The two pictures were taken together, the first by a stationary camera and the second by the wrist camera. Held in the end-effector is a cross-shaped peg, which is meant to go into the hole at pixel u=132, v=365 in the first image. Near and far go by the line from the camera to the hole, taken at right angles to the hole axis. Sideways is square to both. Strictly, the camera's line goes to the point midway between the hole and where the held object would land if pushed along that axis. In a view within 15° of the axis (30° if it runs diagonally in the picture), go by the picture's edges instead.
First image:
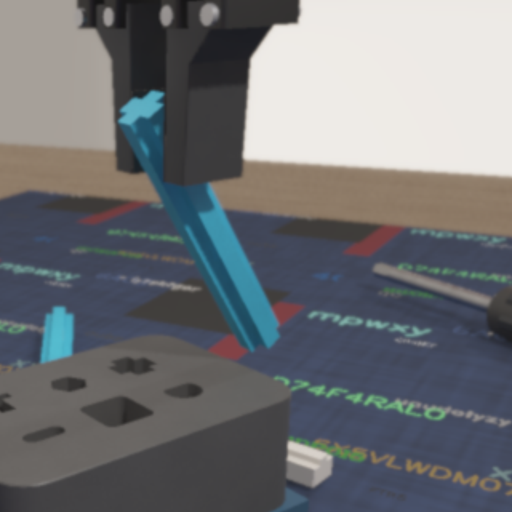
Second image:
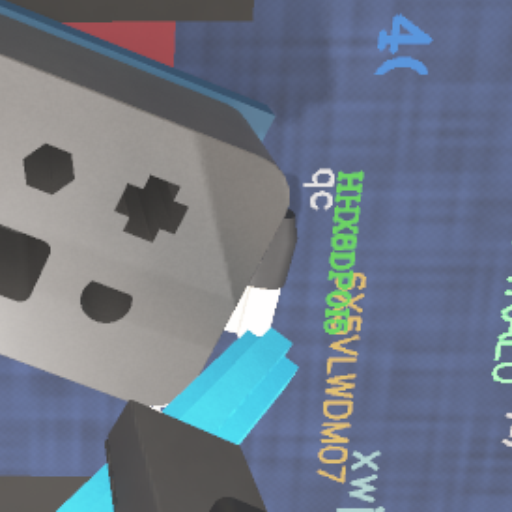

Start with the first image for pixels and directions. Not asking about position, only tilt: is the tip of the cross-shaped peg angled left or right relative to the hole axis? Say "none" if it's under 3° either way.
right
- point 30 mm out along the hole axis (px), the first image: (131, 273)
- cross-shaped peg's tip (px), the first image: (259, 335)
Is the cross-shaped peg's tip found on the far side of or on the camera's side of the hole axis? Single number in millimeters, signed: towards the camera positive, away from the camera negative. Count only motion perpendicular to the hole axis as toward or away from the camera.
-9
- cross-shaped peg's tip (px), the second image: (267, 357)
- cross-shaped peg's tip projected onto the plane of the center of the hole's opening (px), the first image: (258, 358)
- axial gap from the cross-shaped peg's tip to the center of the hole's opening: 8 mm
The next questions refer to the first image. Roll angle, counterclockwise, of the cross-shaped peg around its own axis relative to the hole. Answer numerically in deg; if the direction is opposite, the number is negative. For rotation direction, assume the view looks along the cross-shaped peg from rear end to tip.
-3
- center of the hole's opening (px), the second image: (151, 209)
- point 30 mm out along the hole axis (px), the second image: (173, 279)
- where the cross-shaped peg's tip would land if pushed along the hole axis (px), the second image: (258, 337)
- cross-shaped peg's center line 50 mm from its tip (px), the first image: (198, 218)
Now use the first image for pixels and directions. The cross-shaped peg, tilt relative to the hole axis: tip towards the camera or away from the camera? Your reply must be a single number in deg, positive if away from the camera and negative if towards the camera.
25
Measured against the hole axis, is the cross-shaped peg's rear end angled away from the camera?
no
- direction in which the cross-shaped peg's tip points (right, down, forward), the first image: [0.48, 0.67, 0.57]
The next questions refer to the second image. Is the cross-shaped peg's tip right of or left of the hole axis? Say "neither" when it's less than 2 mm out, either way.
right
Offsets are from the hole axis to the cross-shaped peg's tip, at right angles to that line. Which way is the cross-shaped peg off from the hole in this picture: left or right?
right
